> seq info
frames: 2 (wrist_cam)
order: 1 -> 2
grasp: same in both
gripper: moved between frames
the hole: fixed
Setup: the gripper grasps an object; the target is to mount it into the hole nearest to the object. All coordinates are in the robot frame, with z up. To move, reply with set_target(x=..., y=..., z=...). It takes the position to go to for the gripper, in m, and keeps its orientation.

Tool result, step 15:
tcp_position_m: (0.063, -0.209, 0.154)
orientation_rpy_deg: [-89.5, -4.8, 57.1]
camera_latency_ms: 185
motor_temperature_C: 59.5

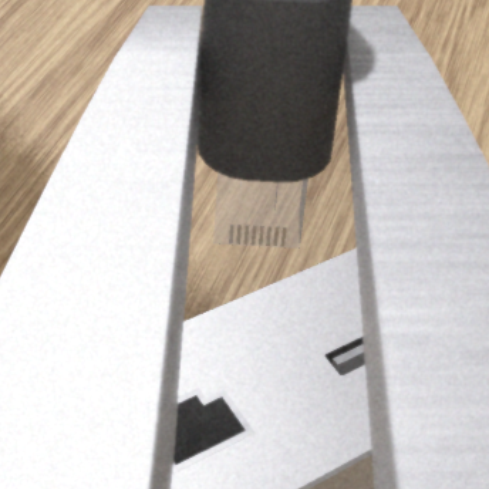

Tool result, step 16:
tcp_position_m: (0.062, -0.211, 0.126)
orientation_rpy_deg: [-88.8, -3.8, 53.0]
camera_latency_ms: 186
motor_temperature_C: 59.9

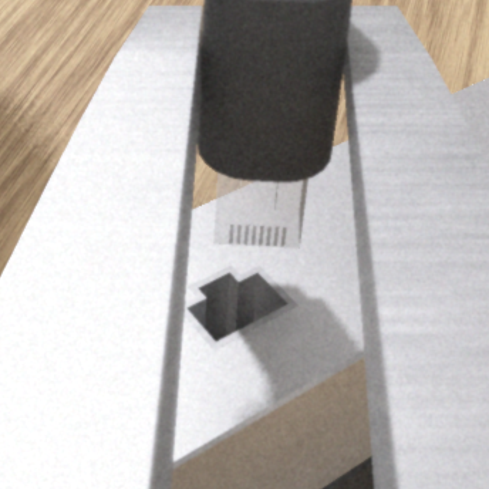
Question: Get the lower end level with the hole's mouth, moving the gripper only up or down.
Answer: set_target(x=0.062, y=-0.211, z=0.117)
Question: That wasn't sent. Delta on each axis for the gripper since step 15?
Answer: (-0.001, -0.002, -0.028)
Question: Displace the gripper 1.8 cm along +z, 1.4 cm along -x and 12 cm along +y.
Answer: set_target(x=0.048, y=-0.091, z=0.144)
